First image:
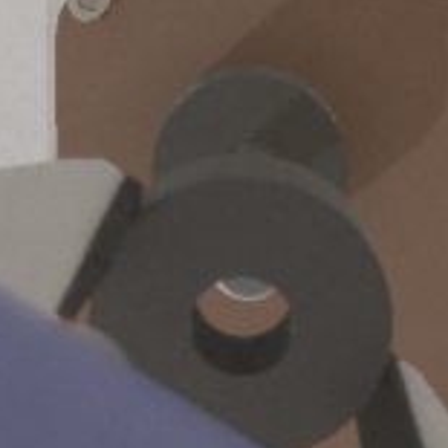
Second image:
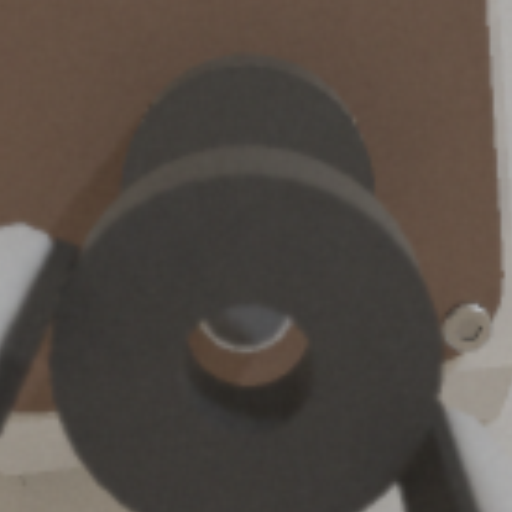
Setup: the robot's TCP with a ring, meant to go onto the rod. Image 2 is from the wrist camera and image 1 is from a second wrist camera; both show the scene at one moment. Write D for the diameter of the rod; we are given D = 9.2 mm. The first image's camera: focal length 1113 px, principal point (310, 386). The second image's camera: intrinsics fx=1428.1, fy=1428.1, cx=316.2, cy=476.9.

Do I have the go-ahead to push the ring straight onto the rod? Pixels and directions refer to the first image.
Yes. It's lined up and straight, so slide it straight on.
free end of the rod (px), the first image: (248, 265)
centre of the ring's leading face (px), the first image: (243, 291)
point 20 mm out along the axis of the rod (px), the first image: (246, 324)
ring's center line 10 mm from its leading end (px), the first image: (242, 322)
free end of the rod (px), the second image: (244, 306)
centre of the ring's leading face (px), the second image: (248, 326)
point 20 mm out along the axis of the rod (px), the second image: (242, 378)
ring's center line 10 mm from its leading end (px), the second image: (247, 364)
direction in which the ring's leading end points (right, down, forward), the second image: [-0.04, -0.40, 0.92]
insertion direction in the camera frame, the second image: [-0.04, -0.39, 0.92]
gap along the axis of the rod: 8 mm
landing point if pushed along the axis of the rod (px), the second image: (248, 300)
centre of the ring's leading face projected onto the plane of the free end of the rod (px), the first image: (244, 269)
